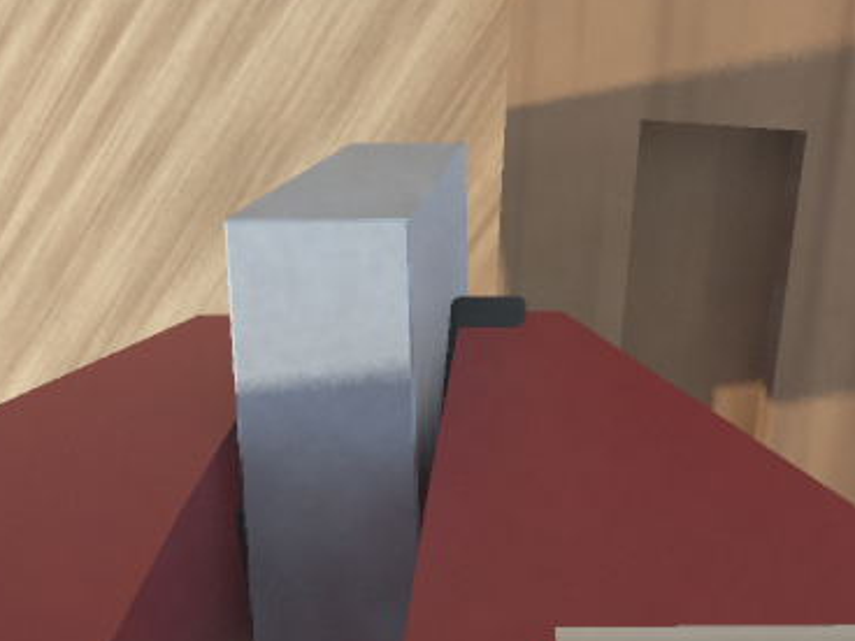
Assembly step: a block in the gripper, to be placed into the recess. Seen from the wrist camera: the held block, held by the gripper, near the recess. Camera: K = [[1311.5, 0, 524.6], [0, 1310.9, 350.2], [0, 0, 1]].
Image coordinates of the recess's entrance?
[703, 312]
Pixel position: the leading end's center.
[413, 315]
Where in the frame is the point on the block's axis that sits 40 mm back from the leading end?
[335, 479]
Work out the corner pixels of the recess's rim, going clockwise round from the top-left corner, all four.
[640, 119], [807, 131], [759, 489], [608, 477]
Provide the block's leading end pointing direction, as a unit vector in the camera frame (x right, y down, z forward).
[0.02, -0.25, 0.97]
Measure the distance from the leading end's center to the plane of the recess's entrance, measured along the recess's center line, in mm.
8 mm
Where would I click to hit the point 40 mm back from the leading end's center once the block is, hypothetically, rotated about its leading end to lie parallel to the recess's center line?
[309, 539]
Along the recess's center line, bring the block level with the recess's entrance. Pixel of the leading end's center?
[426, 287]
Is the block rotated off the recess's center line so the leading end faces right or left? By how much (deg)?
left, 2°
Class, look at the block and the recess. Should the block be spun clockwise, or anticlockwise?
clockwise
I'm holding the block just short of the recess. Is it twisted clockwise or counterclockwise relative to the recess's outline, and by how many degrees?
Counterclockwise, 4 degrees.
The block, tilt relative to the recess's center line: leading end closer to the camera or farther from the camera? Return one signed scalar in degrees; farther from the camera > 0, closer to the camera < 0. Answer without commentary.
5
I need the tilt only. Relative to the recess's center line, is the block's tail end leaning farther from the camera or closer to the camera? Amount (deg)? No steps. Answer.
closer, 5°
